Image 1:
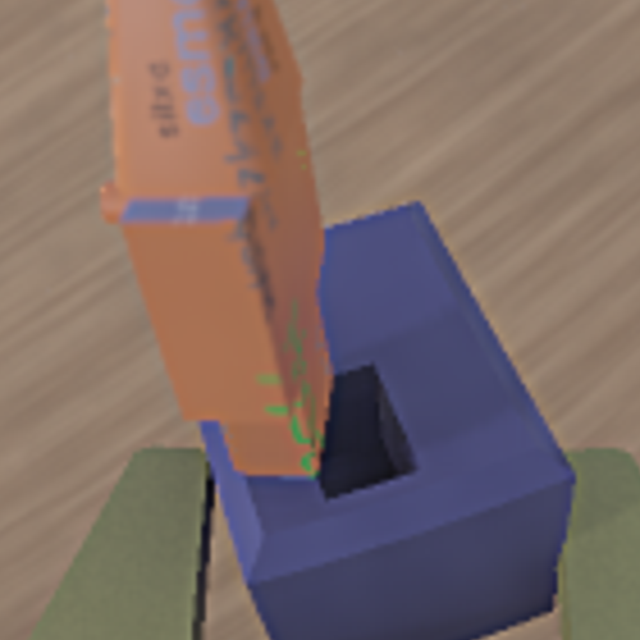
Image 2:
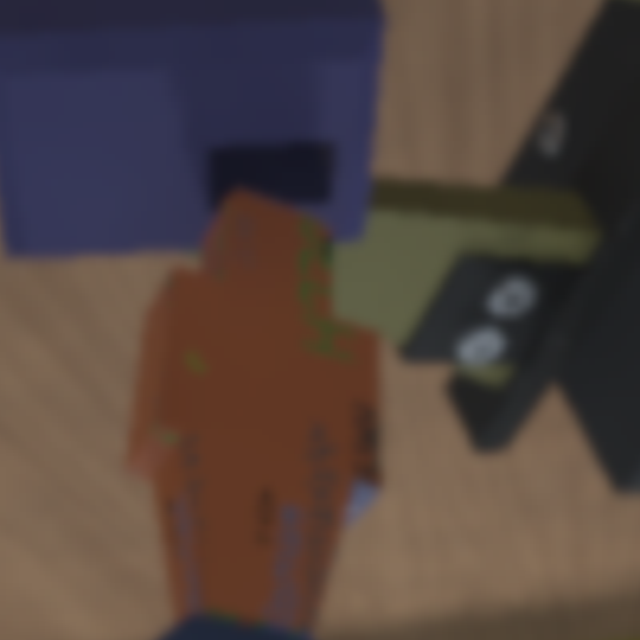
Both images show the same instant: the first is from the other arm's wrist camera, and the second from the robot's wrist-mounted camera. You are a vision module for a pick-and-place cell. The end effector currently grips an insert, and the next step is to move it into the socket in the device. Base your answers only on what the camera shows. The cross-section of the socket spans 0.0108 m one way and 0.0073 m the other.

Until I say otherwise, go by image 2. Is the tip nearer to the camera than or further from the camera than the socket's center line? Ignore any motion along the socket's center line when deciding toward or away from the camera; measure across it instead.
further
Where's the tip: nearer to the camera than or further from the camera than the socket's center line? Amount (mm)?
further, 4.5 mm
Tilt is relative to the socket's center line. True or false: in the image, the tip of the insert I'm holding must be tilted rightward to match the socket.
False
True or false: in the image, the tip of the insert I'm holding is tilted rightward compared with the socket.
True
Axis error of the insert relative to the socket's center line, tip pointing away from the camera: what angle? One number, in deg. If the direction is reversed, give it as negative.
1
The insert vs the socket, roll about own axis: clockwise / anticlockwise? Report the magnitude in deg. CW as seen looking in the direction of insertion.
clockwise, 23 degrees
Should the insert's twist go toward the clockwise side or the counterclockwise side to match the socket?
counterclockwise
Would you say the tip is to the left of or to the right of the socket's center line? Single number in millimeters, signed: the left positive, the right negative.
1.0
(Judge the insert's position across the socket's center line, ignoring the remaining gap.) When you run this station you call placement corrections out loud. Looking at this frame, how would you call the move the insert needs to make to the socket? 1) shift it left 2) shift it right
2
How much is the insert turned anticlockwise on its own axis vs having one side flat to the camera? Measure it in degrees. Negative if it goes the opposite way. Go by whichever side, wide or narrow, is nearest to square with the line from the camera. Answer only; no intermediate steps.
-22
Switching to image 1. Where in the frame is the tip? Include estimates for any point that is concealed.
(289, 437)
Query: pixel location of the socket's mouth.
(350, 429)
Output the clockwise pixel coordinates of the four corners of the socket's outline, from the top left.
(284, 389), (373, 363), (421, 470), (325, 500)
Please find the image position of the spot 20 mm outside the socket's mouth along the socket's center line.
(322, 252)
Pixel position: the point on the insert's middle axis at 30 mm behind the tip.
(207, 93)
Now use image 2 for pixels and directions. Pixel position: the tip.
(267, 220)
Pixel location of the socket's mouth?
(271, 175)
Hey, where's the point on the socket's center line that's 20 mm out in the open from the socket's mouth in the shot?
(301, 356)
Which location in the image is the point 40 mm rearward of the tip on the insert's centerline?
(245, 629)
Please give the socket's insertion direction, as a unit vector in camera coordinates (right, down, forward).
[-0.10, -0.65, 0.75]
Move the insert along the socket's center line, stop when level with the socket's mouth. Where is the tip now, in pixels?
(266, 214)
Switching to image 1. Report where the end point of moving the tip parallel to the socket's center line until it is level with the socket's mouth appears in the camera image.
(290, 443)
